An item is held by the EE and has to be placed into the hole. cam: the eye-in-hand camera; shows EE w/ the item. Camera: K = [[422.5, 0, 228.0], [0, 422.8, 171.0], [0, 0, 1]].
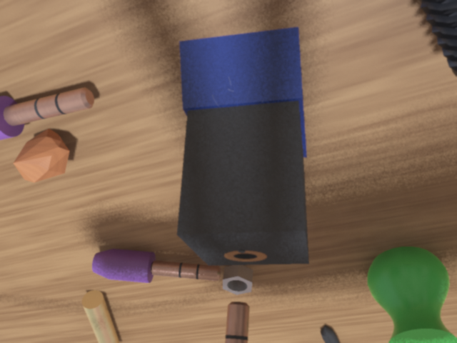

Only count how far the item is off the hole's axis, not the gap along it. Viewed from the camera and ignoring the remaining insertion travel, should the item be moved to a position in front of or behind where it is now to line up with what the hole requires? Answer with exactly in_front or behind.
in_front

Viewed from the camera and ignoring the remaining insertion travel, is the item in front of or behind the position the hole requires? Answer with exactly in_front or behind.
behind

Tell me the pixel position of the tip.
[238, 302]

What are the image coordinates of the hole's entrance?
[245, 256]

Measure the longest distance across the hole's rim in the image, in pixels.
24 px

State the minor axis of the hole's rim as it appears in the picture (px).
6 px

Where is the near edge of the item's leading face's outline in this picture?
[238, 301]

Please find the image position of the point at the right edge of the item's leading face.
[246, 303]

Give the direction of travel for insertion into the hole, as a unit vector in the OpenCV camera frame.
[0.03, -0.90, 0.43]

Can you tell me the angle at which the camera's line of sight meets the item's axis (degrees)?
83°

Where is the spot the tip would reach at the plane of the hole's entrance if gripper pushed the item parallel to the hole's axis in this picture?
[239, 262]
